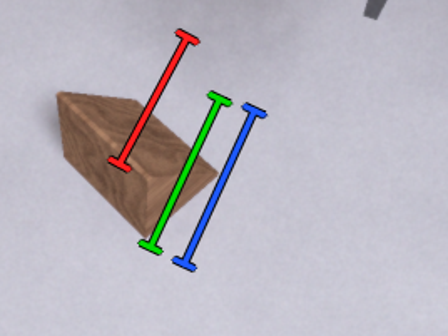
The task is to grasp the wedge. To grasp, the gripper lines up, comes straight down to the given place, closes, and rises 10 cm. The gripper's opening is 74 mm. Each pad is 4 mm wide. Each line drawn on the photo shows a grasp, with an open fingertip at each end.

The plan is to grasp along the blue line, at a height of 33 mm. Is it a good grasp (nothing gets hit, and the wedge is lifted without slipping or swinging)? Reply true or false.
false
